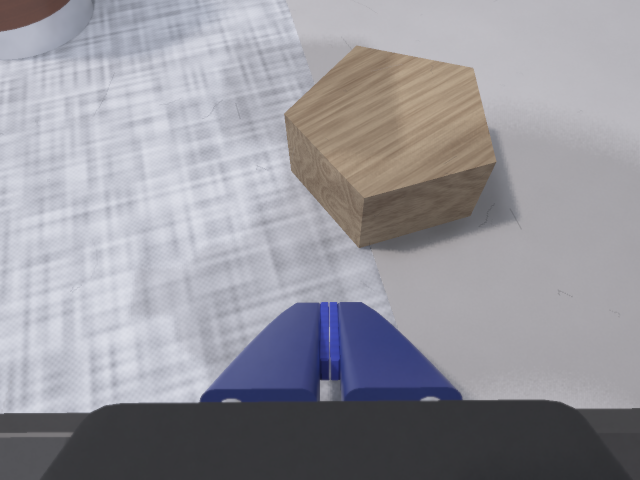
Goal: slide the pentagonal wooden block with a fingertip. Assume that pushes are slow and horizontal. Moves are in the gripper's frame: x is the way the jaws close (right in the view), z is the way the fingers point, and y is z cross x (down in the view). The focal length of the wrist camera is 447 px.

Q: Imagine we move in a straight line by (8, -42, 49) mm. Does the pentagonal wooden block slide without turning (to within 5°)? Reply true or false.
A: false

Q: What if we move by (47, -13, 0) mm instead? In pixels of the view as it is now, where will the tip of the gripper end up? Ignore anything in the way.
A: (494, 267)
